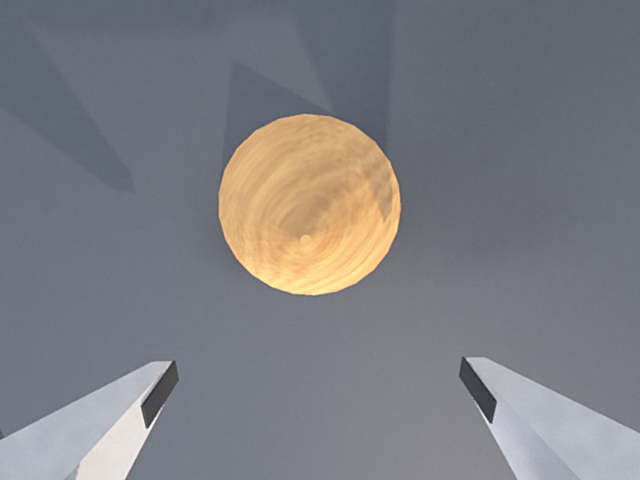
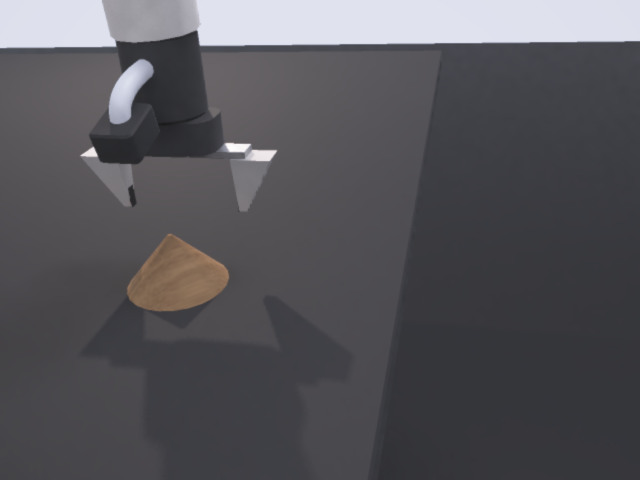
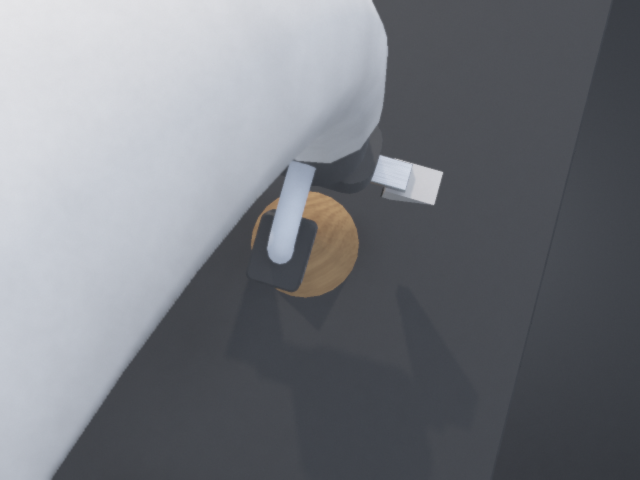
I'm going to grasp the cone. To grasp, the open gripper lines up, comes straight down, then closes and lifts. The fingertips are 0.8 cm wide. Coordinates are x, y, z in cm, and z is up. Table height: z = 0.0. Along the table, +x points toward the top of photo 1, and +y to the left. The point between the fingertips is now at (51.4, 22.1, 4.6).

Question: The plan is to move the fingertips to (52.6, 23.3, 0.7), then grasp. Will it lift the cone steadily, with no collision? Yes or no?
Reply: No
